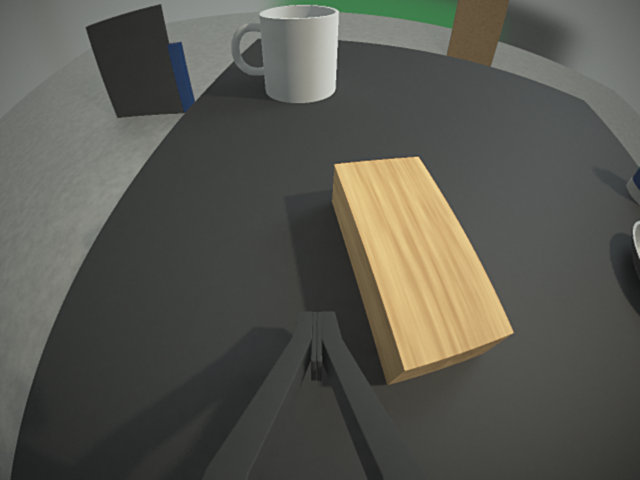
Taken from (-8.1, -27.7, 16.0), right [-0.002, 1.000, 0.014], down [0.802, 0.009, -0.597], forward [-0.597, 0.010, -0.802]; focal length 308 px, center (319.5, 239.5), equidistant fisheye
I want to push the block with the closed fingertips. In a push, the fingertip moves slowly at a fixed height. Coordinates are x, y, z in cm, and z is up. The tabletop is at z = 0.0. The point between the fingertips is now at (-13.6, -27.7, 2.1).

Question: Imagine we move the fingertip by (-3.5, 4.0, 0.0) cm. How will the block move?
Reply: It slides along with almost no turn.
